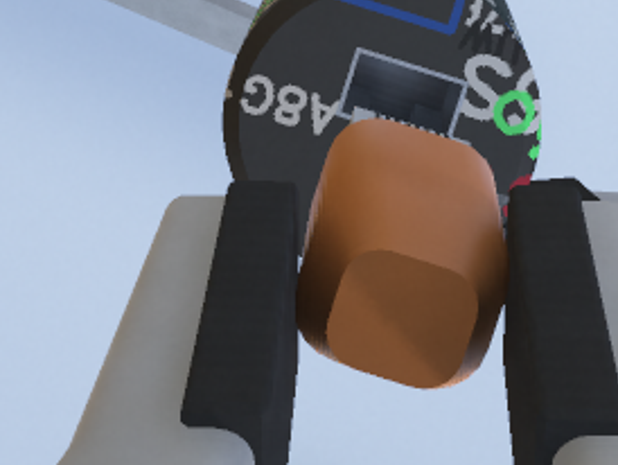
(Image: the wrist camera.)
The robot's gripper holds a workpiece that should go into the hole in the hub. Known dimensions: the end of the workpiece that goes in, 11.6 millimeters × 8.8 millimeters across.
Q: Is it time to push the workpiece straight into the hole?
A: Yes. It's lined up and straight, so slide it straight in.
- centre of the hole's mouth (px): [402, 98]
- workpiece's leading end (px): [401, 155]
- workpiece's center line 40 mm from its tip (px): [402, 305]
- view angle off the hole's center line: 13.3°
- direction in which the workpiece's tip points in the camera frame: [0.02, -0.08, 1.00]
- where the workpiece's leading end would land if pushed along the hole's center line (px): [401, 97]
